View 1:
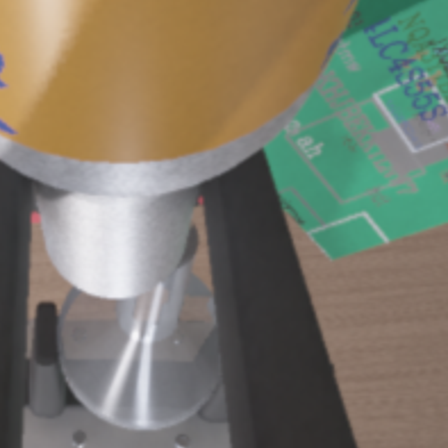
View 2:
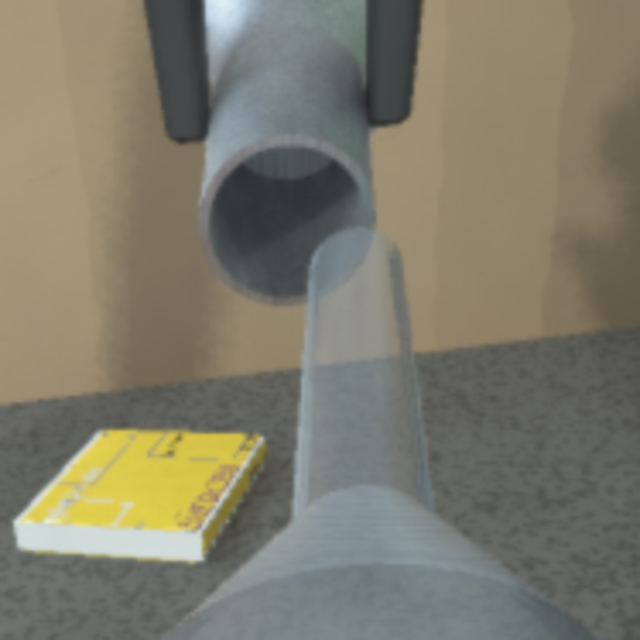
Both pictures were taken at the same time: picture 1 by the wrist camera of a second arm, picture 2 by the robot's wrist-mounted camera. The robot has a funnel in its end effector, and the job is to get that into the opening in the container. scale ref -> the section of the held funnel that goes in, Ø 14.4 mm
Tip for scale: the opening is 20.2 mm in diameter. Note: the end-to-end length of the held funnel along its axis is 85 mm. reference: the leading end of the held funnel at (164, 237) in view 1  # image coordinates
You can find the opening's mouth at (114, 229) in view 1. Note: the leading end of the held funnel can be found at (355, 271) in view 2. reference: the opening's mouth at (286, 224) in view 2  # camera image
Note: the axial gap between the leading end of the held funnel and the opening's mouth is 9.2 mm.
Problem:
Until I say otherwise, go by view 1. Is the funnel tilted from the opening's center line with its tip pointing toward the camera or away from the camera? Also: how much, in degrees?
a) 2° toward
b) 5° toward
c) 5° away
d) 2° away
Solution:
a
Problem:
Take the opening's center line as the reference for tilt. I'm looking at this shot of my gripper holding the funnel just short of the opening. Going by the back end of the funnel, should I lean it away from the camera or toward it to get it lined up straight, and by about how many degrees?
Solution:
Toward the camera, 2°
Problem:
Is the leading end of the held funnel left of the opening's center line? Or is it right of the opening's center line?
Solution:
Right
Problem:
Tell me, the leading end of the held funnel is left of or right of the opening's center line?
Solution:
Right
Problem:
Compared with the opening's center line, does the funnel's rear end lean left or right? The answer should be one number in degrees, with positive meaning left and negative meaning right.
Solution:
+1
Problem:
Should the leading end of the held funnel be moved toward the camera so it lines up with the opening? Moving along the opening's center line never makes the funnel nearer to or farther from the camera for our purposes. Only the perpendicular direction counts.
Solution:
Yes
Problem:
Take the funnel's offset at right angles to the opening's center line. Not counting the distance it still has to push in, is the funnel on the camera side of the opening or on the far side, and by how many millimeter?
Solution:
On the far side, 3.2 mm.
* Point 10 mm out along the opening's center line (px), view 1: (114, 250)
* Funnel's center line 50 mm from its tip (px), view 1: (147, 310)
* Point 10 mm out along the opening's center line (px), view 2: (286, 264)
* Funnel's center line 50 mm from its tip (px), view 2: (363, 546)
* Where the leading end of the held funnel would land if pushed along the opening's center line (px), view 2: (353, 235)
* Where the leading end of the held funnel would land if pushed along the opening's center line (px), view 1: (167, 216)
